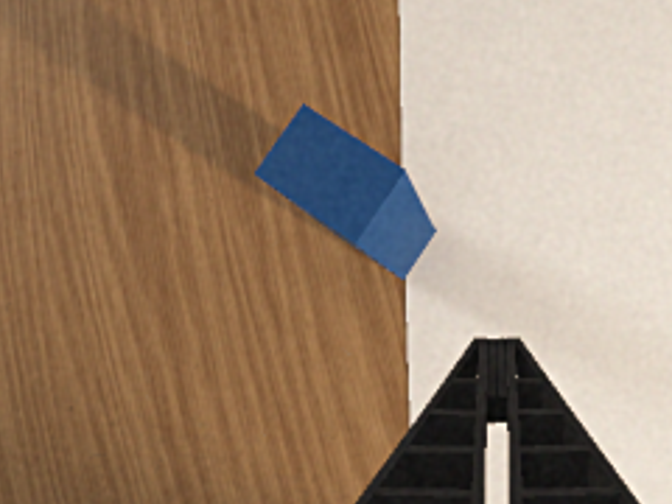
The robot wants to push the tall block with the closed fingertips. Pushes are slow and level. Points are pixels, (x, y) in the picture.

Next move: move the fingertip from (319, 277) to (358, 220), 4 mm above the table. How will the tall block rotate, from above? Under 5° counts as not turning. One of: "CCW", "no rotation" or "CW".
CW
